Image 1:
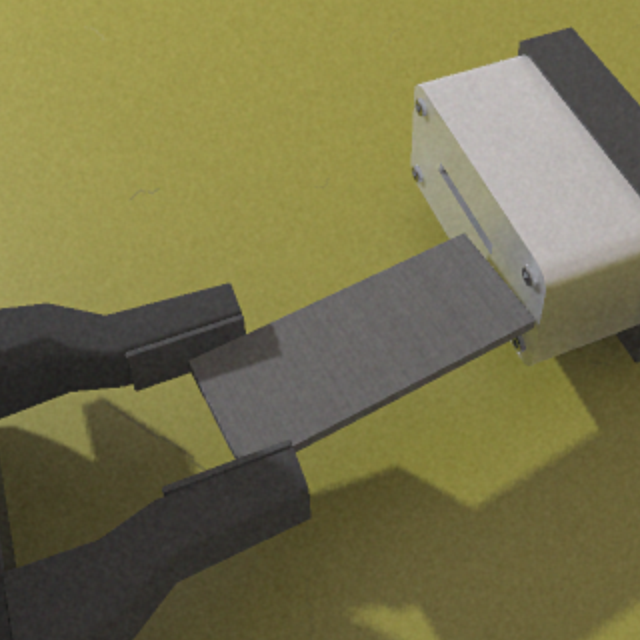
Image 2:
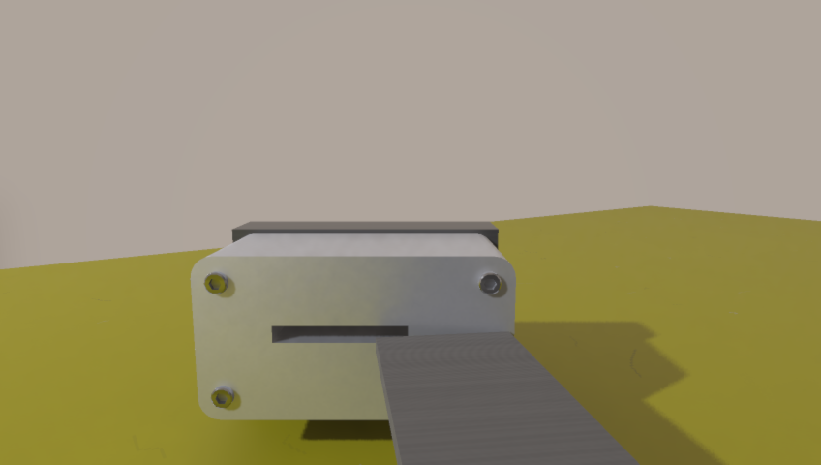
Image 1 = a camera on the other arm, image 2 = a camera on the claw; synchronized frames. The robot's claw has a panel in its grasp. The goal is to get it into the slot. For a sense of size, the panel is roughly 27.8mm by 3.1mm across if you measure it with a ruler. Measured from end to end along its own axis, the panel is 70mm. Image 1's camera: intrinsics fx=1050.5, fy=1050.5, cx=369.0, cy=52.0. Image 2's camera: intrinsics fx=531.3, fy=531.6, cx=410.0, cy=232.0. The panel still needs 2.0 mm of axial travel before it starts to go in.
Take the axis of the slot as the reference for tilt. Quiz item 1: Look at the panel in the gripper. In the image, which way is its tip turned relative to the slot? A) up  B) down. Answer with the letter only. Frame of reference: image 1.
A

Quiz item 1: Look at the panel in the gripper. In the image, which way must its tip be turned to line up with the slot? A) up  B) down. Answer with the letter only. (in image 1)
B

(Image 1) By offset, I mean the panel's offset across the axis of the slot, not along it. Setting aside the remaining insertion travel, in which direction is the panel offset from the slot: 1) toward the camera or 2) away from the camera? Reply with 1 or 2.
1

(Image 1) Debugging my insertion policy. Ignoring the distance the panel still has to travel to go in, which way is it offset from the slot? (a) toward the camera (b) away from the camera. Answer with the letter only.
a

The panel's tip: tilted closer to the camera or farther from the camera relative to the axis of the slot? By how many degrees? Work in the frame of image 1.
4.9° farther

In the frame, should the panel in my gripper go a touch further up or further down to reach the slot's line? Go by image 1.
up
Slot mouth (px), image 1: [464, 206]
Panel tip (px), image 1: [498, 278]
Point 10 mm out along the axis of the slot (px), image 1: [427, 218]
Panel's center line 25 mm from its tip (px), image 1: [405, 324]
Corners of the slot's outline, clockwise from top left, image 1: [439, 161], [492, 245], [491, 255], [439, 171]
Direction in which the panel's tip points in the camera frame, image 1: [0.86, -0.32, 0.39]
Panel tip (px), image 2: [443, 341]
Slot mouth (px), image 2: [340, 334]
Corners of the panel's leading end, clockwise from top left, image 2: [375, 337], [508, 331], [508, 345], [375, 351]
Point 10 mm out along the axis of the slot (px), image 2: [333, 352]
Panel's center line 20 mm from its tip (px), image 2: [466, 381]
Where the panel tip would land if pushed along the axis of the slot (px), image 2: [442, 338]
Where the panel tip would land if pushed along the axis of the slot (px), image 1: [506, 275]

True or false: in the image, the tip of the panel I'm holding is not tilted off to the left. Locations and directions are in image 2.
False

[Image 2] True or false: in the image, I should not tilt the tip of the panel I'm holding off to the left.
True
